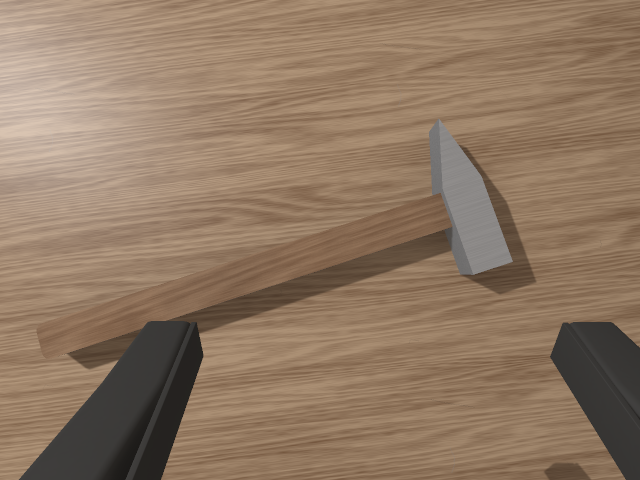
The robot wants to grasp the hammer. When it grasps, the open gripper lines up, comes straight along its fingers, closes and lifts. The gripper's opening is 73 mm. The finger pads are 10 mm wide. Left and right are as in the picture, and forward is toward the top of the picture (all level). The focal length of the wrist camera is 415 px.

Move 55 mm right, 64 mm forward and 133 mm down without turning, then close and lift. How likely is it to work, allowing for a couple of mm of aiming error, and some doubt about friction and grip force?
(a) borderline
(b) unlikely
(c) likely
c
